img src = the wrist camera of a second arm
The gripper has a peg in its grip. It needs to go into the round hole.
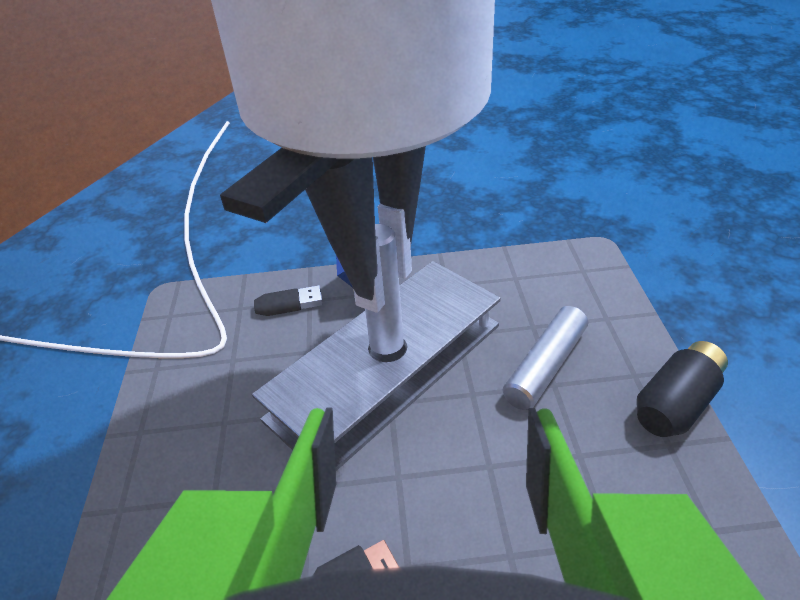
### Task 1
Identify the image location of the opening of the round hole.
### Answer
(387, 347)

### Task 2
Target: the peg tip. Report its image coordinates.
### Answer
(386, 344)

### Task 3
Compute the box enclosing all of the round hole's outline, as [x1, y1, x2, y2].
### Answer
[369, 334, 405, 361]

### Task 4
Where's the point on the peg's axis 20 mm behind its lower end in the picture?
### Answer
(383, 310)

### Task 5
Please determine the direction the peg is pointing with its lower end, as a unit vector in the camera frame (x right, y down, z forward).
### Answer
[0.06, 0.77, 0.63]

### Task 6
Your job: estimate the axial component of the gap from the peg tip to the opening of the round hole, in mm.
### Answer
1.4 mm

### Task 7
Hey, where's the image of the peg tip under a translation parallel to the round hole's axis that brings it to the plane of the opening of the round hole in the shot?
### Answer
(386, 346)

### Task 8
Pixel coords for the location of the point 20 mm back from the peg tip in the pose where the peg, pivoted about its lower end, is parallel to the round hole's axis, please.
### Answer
(383, 312)

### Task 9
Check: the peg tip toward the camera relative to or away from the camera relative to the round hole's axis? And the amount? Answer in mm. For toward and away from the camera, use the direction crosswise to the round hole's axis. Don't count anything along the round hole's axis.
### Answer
away, 0.8 mm

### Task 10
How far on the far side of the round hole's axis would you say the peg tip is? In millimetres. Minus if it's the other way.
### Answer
+0.8

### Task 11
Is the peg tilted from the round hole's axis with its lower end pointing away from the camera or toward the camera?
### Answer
toward
